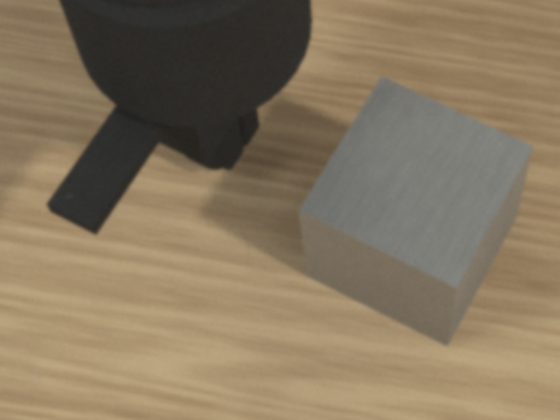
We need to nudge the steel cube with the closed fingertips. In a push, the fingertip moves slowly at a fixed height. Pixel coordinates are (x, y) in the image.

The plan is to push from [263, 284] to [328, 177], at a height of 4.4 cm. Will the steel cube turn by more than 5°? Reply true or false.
true
